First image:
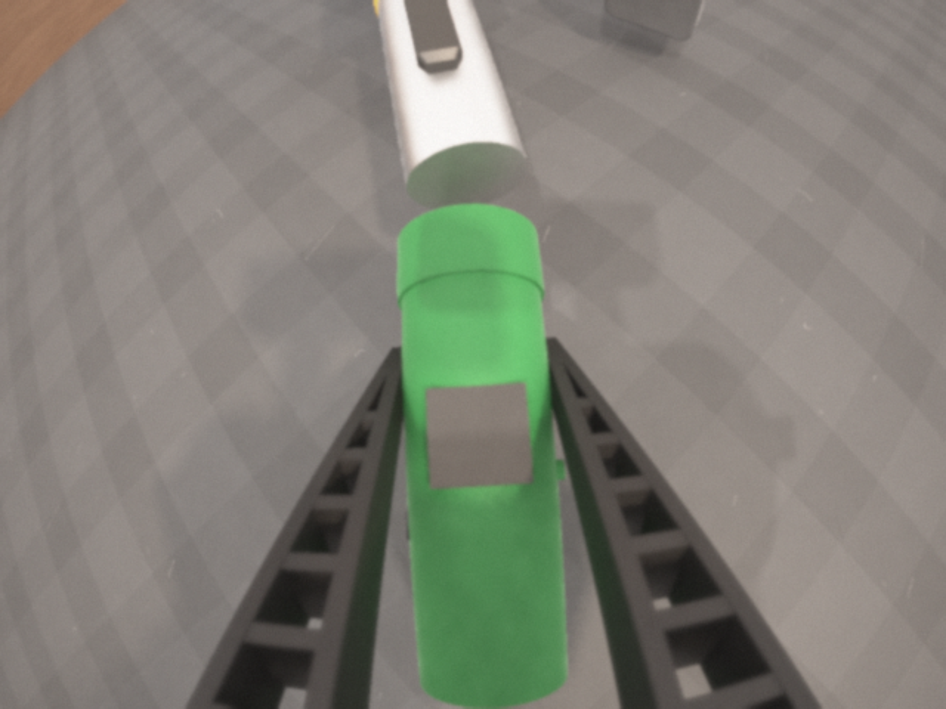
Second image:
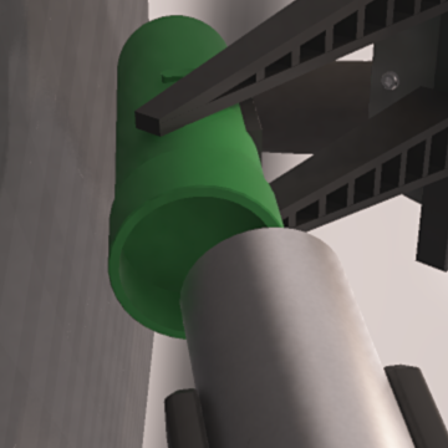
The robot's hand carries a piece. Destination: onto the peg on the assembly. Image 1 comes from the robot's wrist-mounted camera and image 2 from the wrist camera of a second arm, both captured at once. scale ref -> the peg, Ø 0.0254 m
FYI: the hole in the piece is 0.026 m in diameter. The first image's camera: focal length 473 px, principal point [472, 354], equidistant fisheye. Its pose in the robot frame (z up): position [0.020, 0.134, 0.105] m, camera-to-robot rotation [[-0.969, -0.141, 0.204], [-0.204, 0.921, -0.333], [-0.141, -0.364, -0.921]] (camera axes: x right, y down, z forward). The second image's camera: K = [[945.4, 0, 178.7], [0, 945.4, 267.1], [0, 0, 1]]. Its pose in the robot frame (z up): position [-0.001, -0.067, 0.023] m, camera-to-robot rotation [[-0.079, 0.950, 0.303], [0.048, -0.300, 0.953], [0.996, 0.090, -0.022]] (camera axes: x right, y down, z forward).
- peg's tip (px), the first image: [467, 178]
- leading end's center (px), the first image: [467, 241]
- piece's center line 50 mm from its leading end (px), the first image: [482, 484]
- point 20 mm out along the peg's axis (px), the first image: [488, 265]
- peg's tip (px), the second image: [262, 294]
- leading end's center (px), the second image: [199, 267]
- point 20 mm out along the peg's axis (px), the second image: [240, 215]
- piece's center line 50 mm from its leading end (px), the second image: [183, 138]
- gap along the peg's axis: 10 mm
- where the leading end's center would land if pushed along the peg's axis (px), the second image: [208, 311]
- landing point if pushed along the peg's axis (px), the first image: [458, 200]
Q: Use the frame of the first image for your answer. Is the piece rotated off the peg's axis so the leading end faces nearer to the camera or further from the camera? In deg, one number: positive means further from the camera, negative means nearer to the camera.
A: 4.6
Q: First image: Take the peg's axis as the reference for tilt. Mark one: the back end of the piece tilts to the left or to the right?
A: left
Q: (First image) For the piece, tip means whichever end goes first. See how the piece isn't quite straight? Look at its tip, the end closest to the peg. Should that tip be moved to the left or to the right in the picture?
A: Left
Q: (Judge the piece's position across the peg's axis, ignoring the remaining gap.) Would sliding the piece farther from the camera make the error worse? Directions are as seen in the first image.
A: Yes
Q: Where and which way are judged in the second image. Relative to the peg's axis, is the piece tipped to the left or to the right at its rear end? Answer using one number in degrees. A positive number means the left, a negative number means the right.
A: -2.4
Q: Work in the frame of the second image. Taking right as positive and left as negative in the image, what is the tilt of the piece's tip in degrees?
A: -2.4°
